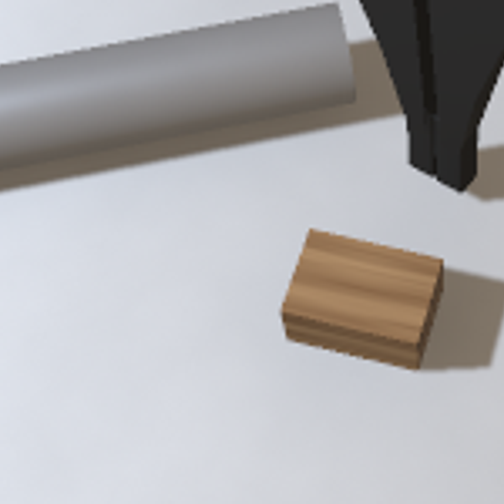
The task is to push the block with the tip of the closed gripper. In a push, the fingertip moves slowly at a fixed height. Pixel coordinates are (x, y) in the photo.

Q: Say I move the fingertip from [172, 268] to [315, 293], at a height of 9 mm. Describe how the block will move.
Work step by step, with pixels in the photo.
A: In the photo, it goes mostly right.
The center of mass is at [364, 300].
The push's line passes through the center of mass.
Pushing right, through the center of mass, slides it with almost no turn.
Answer: It slides along with almost no turn.
